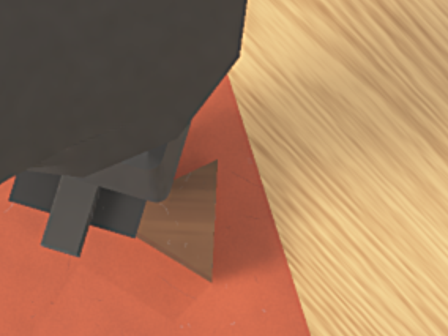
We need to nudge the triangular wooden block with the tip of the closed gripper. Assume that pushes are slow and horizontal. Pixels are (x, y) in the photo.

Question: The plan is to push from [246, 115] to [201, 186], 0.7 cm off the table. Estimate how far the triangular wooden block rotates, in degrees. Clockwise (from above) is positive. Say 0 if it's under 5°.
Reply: 0
